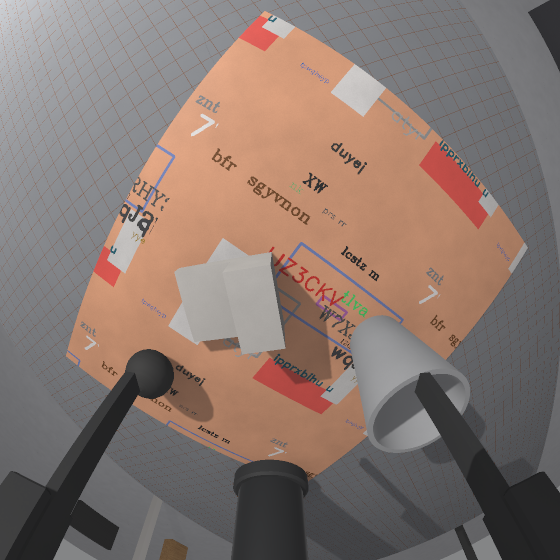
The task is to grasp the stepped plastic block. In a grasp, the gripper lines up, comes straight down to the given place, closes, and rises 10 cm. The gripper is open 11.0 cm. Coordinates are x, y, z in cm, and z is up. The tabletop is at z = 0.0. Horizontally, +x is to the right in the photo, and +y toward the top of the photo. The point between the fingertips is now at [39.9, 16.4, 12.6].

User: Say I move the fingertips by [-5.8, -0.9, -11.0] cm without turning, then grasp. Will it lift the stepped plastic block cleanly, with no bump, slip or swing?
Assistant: No.

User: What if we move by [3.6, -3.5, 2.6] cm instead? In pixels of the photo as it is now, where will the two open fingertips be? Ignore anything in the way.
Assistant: [227, 496] and [483, 463]

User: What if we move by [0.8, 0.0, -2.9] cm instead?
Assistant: [176, 346] and [406, 345]

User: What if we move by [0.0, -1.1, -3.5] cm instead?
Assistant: [170, 357] and [385, 358]

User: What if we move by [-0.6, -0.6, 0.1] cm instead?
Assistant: [128, 392] and [400, 396]
